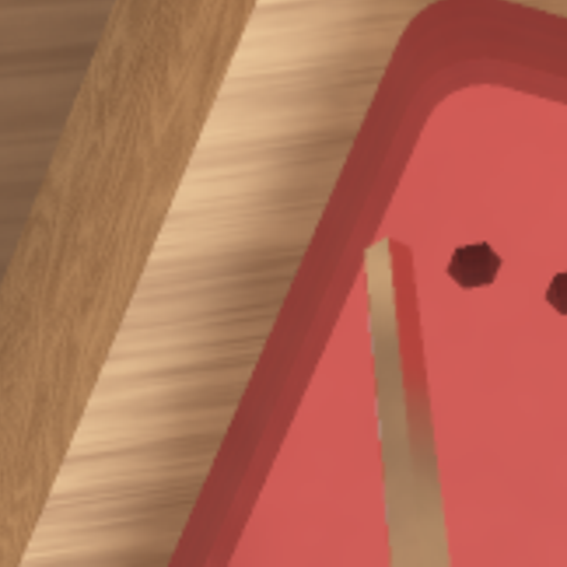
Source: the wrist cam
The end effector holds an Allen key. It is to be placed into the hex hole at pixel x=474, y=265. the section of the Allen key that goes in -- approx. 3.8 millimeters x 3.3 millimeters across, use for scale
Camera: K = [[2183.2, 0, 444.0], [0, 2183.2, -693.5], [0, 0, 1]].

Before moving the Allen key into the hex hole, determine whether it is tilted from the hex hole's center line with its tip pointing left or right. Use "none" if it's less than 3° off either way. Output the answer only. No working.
none
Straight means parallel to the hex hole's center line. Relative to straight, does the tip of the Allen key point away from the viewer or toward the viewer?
away
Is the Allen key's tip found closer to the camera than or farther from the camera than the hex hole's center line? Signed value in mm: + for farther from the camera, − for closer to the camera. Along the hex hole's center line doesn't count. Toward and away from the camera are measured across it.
-5.5
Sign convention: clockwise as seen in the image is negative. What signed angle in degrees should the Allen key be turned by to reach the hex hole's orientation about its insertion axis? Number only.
-22
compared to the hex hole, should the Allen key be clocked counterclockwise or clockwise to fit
clockwise
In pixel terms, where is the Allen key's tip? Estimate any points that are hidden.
(388, 259)
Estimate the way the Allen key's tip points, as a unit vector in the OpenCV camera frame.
[-0.08, -0.12, 0.99]
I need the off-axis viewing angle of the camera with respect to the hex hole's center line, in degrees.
40°
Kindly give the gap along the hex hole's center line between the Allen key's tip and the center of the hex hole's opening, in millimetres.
4.6 mm
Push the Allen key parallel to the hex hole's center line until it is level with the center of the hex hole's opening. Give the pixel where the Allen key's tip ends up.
(383, 216)
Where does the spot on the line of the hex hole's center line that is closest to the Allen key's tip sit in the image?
(481, 310)
